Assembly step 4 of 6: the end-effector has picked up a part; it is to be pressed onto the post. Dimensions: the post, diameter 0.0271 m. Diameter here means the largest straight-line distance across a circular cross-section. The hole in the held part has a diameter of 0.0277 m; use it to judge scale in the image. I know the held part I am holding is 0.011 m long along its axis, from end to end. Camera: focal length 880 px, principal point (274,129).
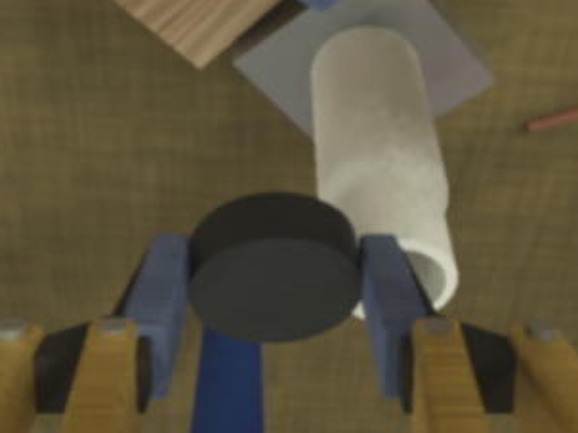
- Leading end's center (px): (273,247)
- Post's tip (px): (395,284)
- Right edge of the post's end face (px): (455,280)
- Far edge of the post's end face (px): (396,323)
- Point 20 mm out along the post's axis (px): (406,359)
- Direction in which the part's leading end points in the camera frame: [-0.05, -0.69, 0.73]
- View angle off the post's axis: 49°
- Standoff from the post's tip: 10.6 mm
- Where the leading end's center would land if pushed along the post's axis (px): (273,209)
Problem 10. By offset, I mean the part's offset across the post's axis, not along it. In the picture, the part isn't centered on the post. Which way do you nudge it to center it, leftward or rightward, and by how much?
Rightward, 24.5 mm
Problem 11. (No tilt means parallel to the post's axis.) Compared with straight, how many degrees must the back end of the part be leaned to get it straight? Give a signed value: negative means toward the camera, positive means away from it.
-6°
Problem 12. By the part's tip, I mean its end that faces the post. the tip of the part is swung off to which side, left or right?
left
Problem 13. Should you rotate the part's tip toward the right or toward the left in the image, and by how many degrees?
Toward the right, 2°
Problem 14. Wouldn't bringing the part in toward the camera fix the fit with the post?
No
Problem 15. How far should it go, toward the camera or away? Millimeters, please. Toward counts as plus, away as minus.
-25.0 mm
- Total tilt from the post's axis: 6°
